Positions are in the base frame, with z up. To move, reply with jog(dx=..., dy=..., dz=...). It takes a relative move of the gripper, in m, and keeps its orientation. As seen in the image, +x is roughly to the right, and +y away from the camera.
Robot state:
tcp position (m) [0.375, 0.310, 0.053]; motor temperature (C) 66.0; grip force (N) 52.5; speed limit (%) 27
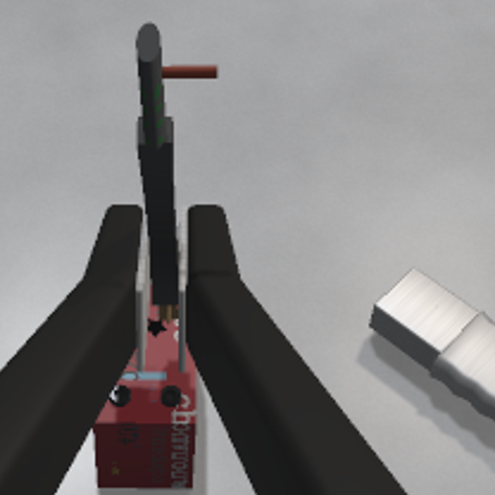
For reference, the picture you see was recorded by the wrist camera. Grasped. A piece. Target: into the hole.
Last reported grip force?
52.5 N
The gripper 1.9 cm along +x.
jog(dx=0.019, dy=0.000, dz=0.000)
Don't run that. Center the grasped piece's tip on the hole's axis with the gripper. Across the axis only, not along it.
jog(dx=-0.003, dy=0.004, dz=0.000)
